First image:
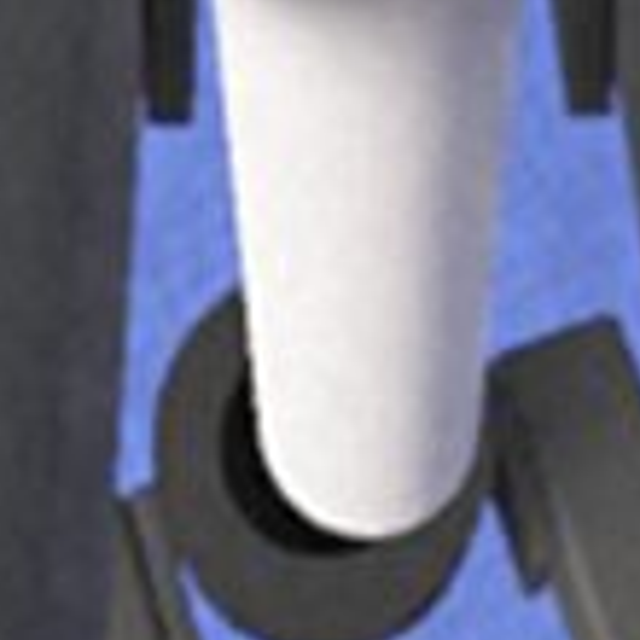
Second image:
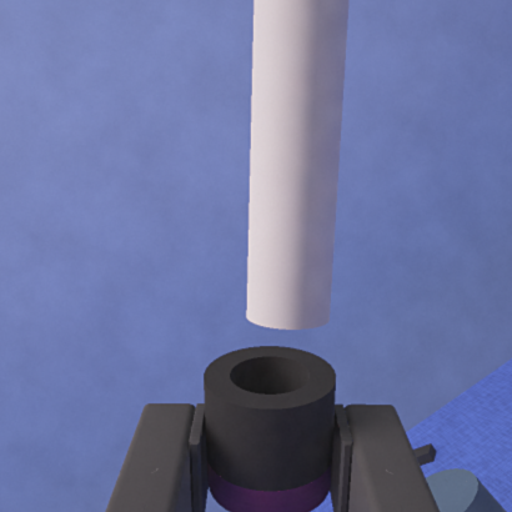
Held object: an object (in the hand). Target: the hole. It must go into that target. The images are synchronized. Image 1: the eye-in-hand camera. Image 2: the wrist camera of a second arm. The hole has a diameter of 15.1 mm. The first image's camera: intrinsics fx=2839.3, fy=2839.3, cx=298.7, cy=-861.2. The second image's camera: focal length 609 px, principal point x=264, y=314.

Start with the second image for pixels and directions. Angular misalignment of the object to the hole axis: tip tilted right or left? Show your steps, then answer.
Tip at x=288, y=317
50 mm back along its center line: x=301, y=10
If it were straight, that would be at x=292, y=4
The difference has a component of 9.2 px right
At about 6.58 px/mm, that's 9.2 / 6.58 = 1.4 mm
Its back end leans asin(1.4 / 50) = 2° that way, so its tip points left
=> Left

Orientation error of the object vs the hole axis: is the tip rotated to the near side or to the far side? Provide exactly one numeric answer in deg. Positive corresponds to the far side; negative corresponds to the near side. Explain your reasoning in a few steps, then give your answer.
If it were straight, the object would be seen about 67° from end-on
It's seen about 74° from end-on
Its back end leans 74 - 67 = 7° to the far side, so its tip points to the near side
=> -7
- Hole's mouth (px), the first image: x=321, y=443
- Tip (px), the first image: x=370, y=417
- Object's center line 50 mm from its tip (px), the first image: x=369, y=165
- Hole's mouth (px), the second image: x=269, y=374
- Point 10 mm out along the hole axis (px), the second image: x=269, y=325
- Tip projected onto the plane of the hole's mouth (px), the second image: x=287, y=376
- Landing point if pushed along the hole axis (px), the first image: x=368, y=441
